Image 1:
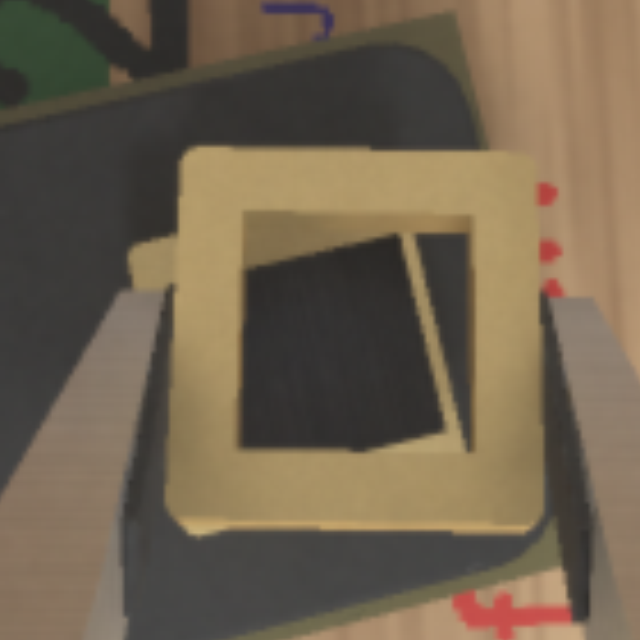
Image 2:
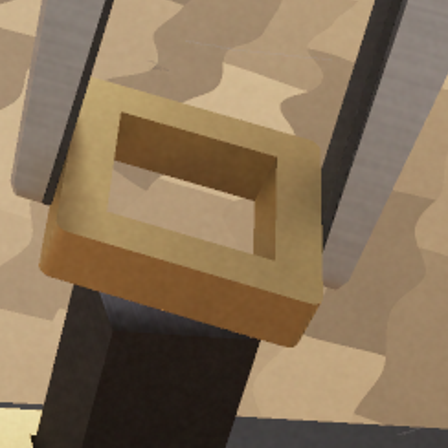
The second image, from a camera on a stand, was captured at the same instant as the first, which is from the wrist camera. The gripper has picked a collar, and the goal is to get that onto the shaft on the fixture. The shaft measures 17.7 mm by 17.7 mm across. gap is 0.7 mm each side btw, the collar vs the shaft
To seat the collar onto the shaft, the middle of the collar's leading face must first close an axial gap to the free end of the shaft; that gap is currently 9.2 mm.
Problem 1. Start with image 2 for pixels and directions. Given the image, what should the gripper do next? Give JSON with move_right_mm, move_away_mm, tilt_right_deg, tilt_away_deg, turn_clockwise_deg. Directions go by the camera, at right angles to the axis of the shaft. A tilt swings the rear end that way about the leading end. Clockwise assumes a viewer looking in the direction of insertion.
{"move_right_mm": 1.4, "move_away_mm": 1.0, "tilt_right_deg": -7, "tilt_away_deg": 8, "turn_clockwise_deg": -15}
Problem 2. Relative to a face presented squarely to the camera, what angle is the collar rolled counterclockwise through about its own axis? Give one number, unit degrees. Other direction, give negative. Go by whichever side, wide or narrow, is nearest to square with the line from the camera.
+12.0
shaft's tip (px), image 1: [326, 354]
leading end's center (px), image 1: [356, 344]
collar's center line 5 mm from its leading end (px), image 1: [356, 334]
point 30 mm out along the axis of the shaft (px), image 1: [366, 352]
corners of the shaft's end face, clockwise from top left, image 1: [207, 278], [399, 232], [447, 431], [251, 481]
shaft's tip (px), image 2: [169, 290]
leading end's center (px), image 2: [173, 228]
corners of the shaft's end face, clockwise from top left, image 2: [83, 244], [220, 254], [260, 340], [112, 330]
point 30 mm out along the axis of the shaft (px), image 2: [231, 72]
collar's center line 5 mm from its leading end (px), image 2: [188, 197]
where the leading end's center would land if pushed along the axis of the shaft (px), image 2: [156, 291]
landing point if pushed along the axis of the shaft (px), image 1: [344, 345]
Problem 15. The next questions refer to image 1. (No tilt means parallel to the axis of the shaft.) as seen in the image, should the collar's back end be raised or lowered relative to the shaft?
it should be lowered.
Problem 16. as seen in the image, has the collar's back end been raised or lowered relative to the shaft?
it's been raised.
